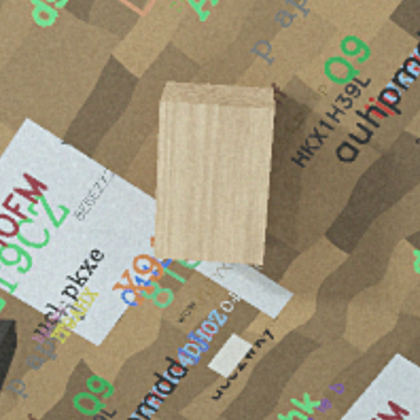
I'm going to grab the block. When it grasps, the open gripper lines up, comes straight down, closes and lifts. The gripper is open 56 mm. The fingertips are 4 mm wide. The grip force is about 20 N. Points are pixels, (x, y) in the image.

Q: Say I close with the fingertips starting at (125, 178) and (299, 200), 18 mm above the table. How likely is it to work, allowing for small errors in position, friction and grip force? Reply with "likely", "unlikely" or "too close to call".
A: likely
